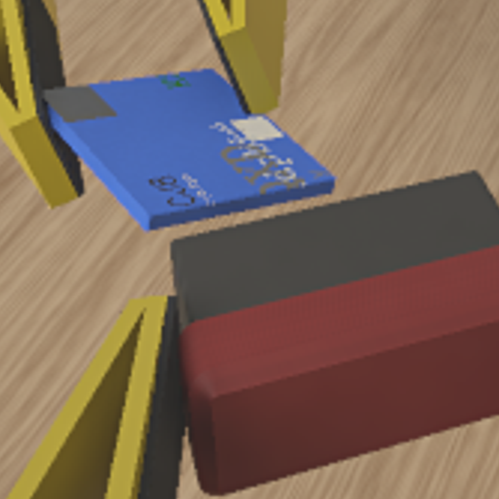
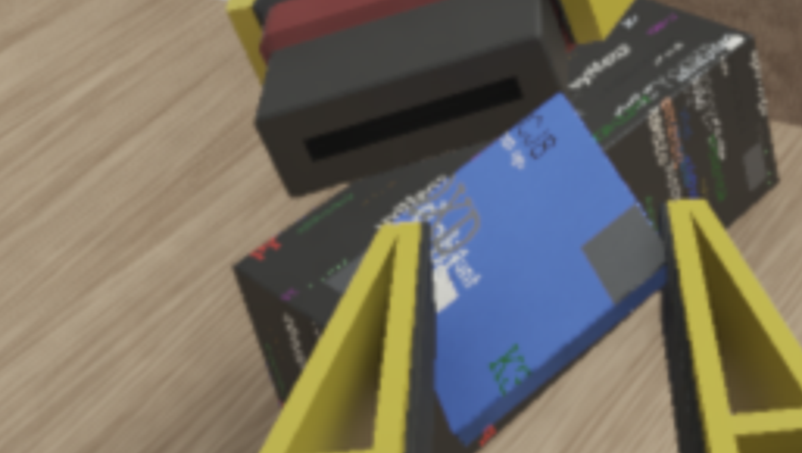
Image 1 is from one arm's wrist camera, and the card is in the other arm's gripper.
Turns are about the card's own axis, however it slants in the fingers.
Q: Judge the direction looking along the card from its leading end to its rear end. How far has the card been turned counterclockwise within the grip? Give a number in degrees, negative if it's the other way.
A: -30
